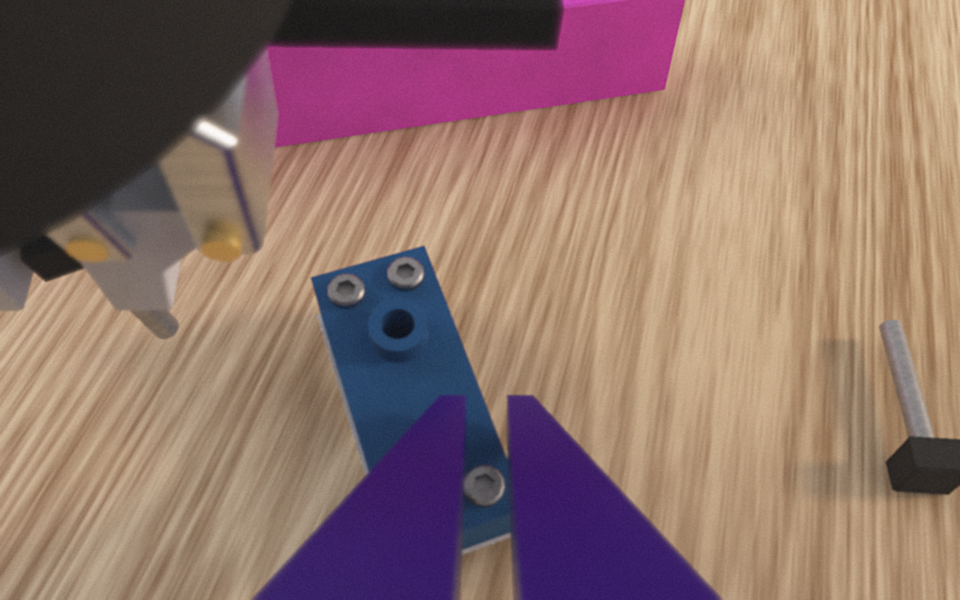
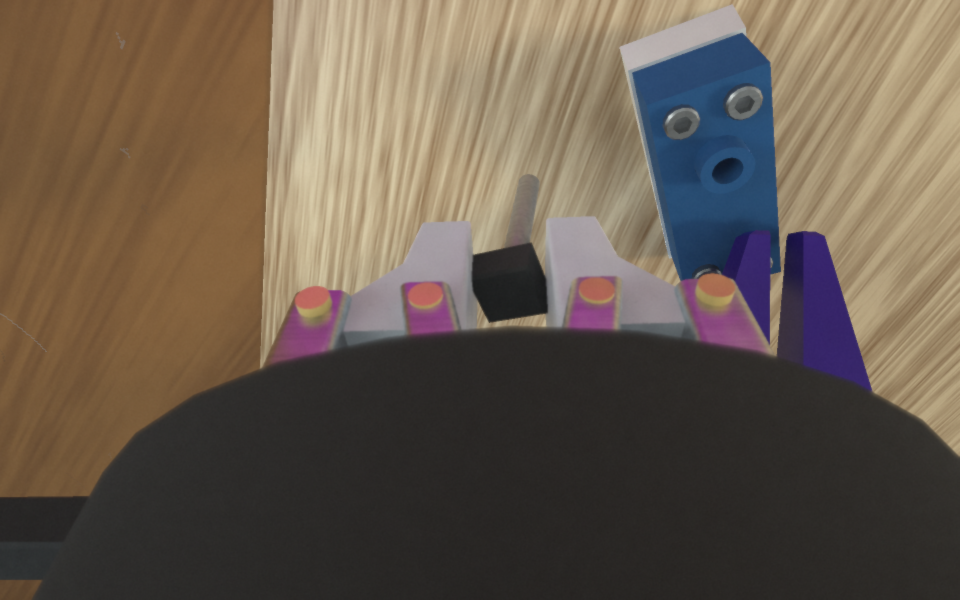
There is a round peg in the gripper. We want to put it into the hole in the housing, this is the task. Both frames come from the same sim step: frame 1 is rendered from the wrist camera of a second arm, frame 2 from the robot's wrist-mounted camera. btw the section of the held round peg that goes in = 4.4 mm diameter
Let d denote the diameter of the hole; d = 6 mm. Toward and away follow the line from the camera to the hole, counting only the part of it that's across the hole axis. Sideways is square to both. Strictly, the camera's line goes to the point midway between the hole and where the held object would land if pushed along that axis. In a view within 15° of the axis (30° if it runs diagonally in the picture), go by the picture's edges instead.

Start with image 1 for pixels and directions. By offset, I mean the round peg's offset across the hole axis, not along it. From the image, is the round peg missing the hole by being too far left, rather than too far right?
Yes
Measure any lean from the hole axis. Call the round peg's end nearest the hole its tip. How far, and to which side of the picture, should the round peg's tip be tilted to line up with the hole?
8° to the left
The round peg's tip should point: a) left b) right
a
